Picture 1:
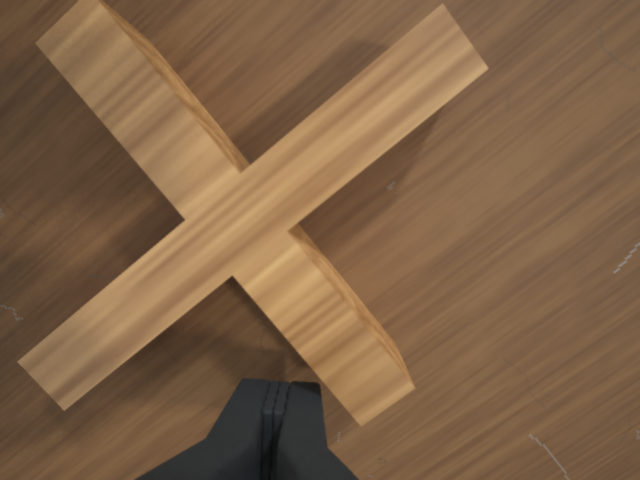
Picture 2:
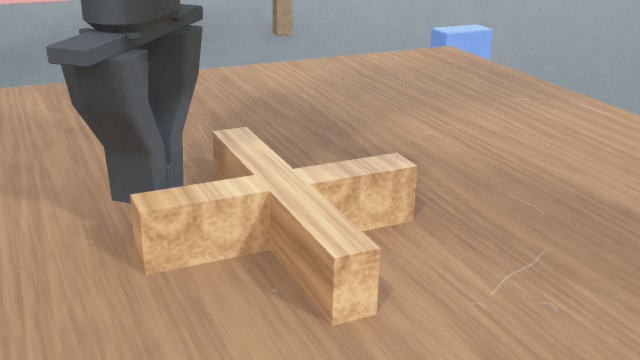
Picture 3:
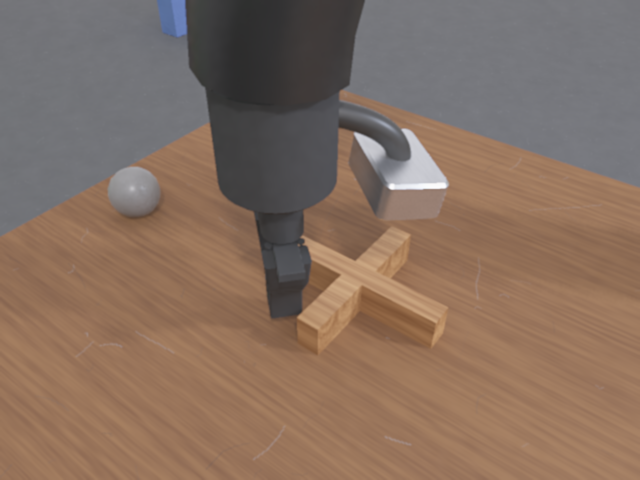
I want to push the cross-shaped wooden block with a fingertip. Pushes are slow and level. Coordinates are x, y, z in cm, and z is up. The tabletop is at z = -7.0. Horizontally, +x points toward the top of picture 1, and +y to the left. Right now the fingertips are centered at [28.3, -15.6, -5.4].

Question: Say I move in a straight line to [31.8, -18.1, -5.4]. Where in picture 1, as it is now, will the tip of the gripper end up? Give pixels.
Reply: [370, 293]

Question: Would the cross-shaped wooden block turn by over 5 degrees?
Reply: Yes

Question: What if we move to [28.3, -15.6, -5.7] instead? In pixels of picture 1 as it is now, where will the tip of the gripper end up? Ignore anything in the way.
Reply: [280, 408]
